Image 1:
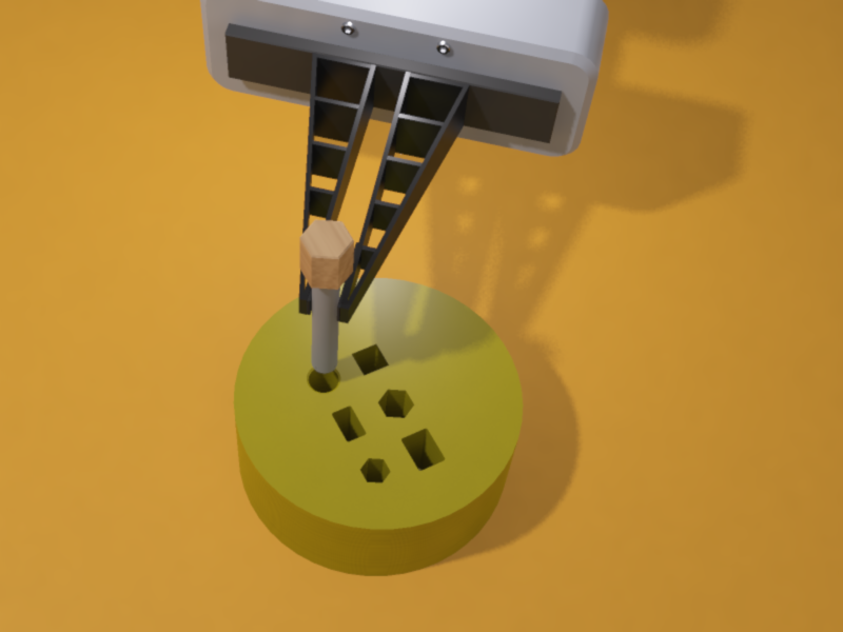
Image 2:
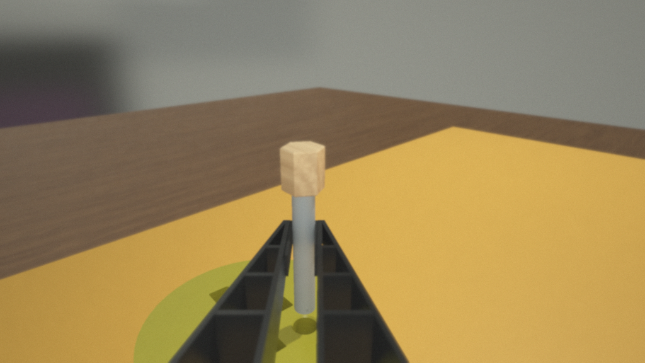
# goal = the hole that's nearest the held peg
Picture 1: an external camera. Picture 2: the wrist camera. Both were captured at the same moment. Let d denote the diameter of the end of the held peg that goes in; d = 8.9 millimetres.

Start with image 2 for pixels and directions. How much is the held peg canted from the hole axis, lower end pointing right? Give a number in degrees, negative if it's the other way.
0
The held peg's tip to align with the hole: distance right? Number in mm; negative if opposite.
0
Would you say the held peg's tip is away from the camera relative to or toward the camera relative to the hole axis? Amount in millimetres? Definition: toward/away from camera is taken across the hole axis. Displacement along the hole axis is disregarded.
1 mm toward
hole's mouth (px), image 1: (323, 378)
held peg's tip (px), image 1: (324, 362)
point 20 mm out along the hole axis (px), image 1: (324, 348)
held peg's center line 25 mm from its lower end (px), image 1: (325, 322)
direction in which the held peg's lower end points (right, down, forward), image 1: [-0.07, 0.55, 0.83]
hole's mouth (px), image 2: (305, 324)
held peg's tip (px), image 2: (304, 307)
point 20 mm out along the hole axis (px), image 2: (304, 286)
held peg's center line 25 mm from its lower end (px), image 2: (304, 256)
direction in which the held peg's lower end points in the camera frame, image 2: [0.00, 0.93, 0.36]
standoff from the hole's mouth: 10 mm
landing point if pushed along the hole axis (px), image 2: (305, 325)
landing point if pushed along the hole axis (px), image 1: (324, 376)
